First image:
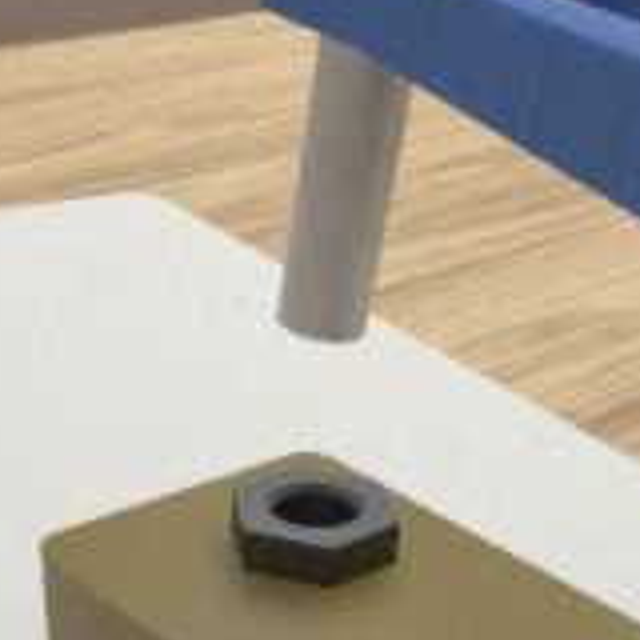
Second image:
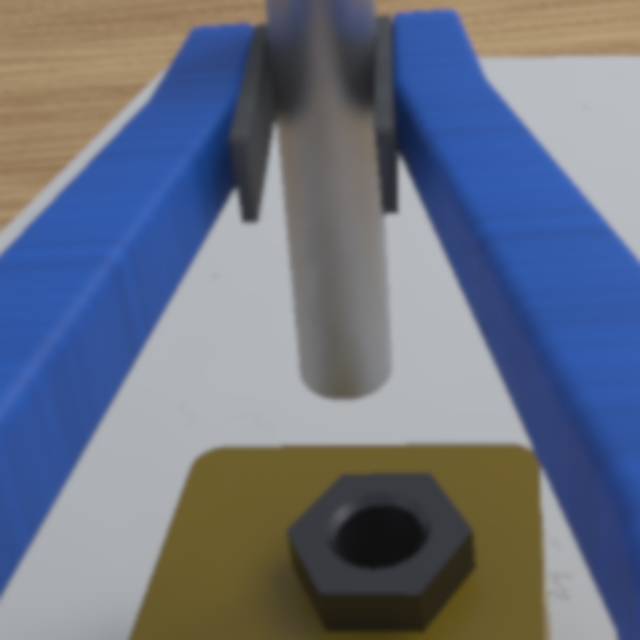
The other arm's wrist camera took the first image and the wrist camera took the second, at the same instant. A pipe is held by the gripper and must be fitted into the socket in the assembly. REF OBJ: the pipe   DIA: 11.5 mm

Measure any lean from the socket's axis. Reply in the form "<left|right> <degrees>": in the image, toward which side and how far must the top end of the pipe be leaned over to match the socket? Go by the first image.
left 7

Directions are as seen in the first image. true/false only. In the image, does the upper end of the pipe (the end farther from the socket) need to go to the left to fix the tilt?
true

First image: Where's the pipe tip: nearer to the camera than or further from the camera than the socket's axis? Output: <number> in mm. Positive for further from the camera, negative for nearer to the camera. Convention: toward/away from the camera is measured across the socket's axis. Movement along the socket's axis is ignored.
-1.5

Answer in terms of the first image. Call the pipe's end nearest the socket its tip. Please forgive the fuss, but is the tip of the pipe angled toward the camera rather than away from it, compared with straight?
No

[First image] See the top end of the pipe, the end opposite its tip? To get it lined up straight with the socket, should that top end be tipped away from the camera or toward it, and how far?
Away from the camera, 2 degrees.
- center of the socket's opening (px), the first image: (314, 504)
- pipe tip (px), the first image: (321, 323)
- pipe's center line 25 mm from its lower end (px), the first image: (356, 117)
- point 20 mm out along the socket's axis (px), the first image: (321, 365)
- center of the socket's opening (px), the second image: (378, 529)
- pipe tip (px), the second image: (346, 367)
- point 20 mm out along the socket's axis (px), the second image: (362, 403)
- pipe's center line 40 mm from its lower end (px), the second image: (326, 81)
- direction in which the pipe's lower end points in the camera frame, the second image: [0.04, 0.89, 0.46]
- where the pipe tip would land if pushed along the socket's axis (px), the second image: (367, 534)
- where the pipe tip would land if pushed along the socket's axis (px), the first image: (312, 509)

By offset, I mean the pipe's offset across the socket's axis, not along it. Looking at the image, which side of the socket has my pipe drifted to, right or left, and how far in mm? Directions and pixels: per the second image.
Left, 1.5 mm
